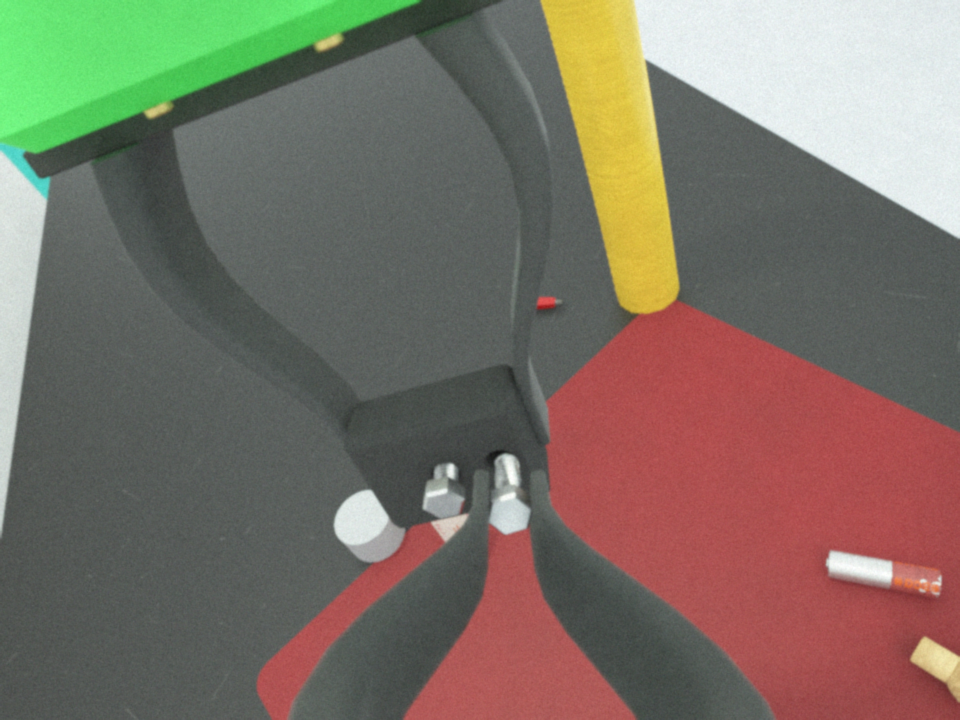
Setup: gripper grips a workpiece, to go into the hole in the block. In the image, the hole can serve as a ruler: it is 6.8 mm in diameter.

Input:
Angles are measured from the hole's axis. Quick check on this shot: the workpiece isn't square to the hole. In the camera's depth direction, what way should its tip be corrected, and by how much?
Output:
Toward the camera, 17°
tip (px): (506, 464)
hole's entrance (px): (500, 461)
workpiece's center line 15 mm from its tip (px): (508, 496)
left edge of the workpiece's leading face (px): (495, 464)
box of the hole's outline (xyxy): [486, 452, 513, 471]
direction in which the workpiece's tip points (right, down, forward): [0.01, -0.34, 0.94]
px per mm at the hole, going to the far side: 2.9

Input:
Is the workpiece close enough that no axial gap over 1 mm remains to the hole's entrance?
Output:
yes
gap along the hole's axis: 1.0 mm
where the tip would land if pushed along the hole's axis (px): (506, 461)
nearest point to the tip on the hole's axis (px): (500, 464)
